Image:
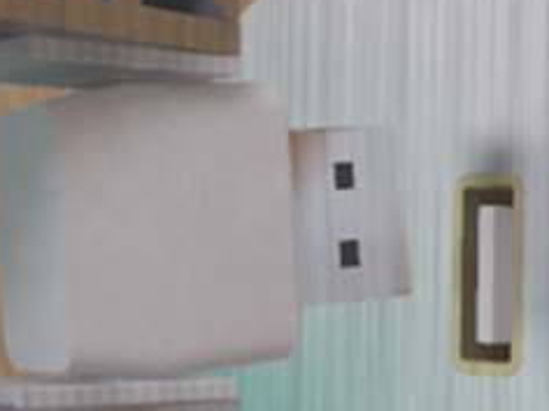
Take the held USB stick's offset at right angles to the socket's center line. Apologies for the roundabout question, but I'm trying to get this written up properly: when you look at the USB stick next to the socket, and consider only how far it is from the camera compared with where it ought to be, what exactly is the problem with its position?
It's too far from the camera
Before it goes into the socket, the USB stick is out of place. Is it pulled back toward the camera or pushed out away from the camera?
Pushed out
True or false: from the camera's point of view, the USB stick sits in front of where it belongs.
False
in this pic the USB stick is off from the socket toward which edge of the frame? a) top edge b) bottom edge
a
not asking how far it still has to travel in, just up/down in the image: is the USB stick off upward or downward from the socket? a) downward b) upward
b
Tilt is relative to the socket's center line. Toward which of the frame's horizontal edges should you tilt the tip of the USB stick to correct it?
Toward the bottom edge
